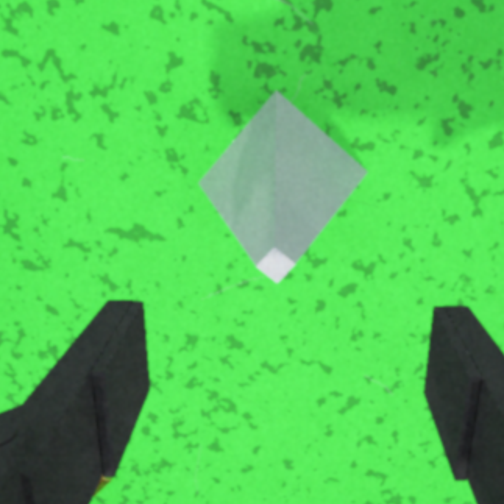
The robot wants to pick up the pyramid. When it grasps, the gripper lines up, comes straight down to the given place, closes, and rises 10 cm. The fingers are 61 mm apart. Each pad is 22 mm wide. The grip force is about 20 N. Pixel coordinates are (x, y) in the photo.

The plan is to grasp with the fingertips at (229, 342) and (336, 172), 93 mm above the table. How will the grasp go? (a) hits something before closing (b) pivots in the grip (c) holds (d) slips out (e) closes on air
c
